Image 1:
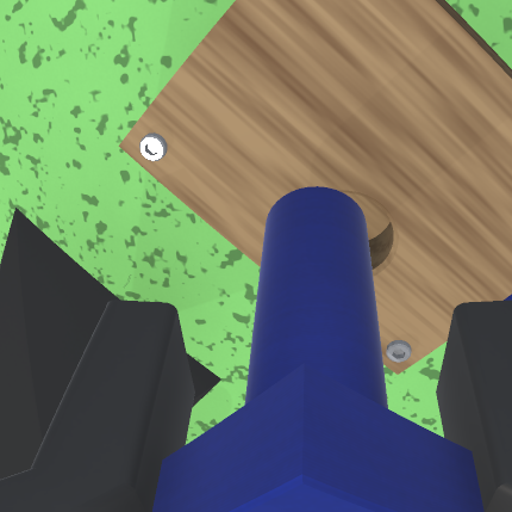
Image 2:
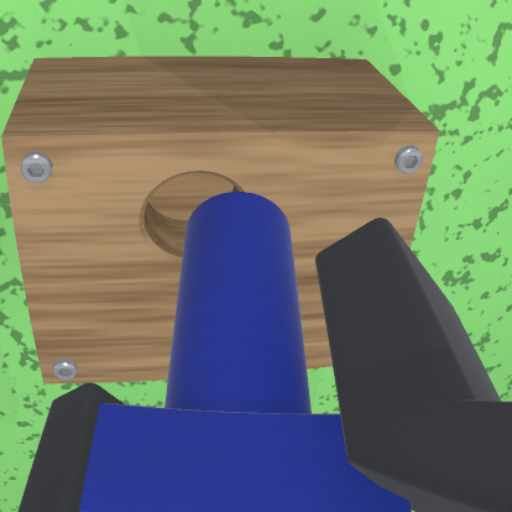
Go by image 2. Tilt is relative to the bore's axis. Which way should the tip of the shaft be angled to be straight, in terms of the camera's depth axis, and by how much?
Toward the camera, 1.8°
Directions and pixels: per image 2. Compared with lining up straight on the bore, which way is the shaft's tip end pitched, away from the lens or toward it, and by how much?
Away from the lens, 1.8°
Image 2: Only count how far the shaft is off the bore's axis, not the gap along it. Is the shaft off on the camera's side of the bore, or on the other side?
the other side
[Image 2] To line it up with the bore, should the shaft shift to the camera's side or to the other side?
the camera's side
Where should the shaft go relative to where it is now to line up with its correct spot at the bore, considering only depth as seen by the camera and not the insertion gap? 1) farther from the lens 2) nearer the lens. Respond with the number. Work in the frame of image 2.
2
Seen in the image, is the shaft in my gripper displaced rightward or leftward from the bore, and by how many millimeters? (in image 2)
Rightward, 6 mm
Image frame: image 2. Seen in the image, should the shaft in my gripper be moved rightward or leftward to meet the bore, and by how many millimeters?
Leftward, 6 mm
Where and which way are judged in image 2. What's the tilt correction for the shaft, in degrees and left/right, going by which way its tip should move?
9.3° left
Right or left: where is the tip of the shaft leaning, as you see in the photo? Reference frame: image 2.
right
